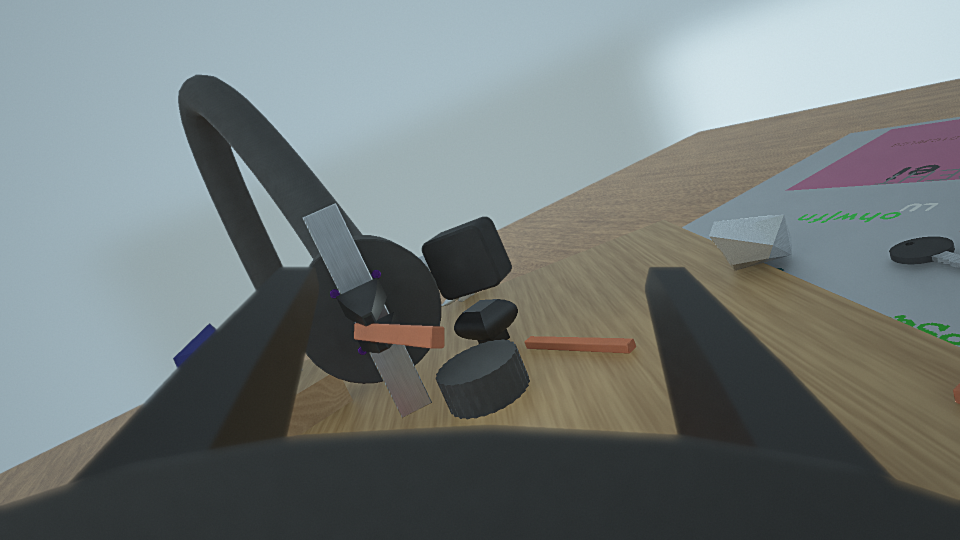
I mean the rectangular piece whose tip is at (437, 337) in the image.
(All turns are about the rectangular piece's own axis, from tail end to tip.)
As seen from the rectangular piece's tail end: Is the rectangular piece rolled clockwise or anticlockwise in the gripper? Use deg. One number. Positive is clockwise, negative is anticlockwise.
-29
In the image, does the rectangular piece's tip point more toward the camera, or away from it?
Toward
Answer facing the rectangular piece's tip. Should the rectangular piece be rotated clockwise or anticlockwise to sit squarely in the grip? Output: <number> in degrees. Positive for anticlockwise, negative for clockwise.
29
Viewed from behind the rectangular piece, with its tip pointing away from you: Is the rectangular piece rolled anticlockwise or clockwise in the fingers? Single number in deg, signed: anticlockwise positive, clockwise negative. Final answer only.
29
